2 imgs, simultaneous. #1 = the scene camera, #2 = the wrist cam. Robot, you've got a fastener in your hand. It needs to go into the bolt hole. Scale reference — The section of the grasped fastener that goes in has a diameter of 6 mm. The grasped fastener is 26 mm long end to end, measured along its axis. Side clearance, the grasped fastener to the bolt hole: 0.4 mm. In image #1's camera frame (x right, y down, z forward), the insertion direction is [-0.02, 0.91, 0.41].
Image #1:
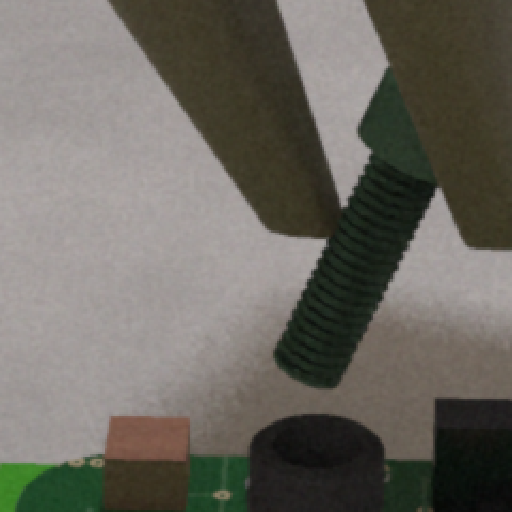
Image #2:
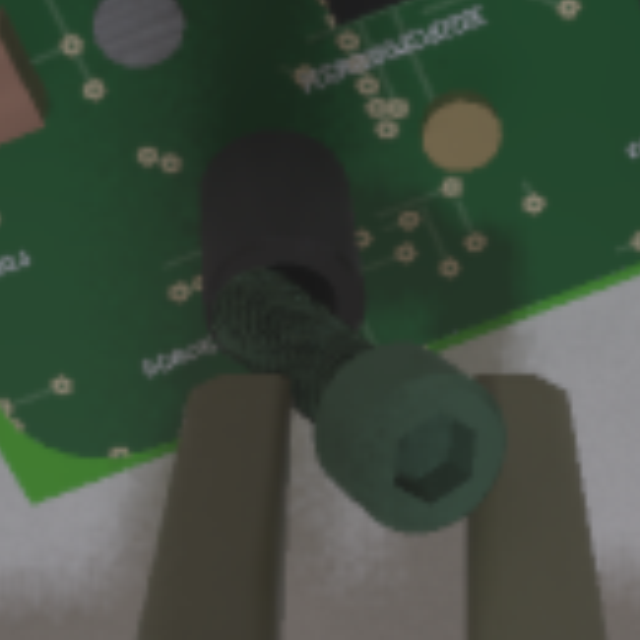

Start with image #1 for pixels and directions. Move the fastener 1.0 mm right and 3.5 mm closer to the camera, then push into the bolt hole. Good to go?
Not yet. Swing the fastener's rear end 23° left and 3° closer to the camera, pivoting on its tip. Then make that move, and slide it straight in.
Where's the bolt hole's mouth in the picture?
[316, 445]
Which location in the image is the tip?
[305, 369]
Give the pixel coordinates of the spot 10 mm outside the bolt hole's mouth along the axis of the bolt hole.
[319, 332]
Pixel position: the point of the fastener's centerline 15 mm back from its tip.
[385, 208]
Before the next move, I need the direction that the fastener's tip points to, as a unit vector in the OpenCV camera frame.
[-0.41, 0.85, 0.33]
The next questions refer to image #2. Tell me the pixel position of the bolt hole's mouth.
[285, 309]
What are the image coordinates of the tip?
[253, 312]
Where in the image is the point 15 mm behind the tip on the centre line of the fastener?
[353, 392]
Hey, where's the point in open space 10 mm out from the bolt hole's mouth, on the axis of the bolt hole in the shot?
[294, 394]
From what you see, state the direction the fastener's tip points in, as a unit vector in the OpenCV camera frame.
[-0.46, -0.30, 0.83]
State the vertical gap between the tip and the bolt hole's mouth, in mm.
4.8
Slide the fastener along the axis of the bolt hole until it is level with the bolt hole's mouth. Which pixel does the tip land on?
[250, 272]
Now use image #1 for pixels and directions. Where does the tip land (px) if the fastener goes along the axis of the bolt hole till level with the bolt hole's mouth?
[304, 422]
